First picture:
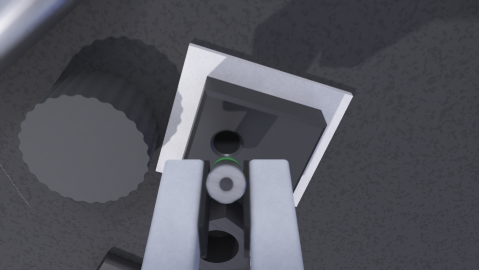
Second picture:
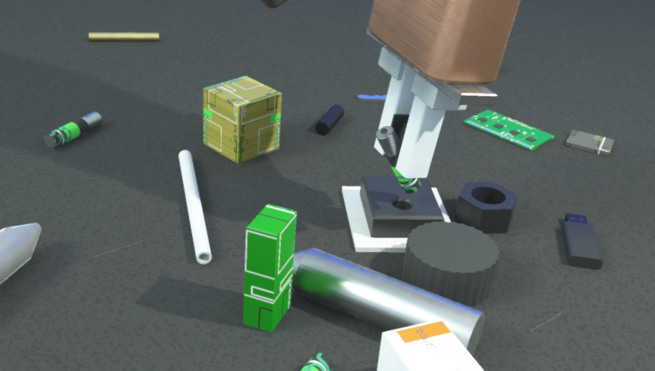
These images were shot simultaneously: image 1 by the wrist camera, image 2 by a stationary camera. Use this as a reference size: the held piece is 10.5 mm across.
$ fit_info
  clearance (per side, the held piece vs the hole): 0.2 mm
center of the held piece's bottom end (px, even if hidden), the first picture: [226, 169]
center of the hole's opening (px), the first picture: [227, 144]
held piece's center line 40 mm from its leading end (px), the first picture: [226, 182]
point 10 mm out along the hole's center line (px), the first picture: [226, 158]
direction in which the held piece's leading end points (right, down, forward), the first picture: [-0.03, 0.00, 1.00]
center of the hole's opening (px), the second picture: [402, 203]
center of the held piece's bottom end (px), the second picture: [412, 187]
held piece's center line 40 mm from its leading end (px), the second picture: [387, 137]
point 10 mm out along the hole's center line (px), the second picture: [404, 188]
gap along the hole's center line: 10 mm
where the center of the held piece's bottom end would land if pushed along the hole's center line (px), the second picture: [410, 202]
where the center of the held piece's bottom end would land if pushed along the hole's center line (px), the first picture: [227, 154]

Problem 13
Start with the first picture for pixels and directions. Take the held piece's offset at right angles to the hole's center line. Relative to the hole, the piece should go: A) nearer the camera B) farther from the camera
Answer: A

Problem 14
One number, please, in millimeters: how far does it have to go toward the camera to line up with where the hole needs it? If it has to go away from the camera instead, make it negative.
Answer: +5 mm

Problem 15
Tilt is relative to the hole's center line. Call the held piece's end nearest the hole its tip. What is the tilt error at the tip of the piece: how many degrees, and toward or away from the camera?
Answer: 30.4° away from the camera

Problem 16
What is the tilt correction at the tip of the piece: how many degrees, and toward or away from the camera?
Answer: 30.4° toward the camera

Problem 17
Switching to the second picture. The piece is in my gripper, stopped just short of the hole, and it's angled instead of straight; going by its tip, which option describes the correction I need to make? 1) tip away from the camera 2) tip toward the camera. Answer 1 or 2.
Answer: 2

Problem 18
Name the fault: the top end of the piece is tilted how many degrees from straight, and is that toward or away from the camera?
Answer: 16.2 degrees toward the camera

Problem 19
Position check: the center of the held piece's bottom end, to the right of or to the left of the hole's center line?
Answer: right

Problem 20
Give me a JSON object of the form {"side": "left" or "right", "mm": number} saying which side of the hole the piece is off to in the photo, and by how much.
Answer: {"side": "right", "mm": 4}
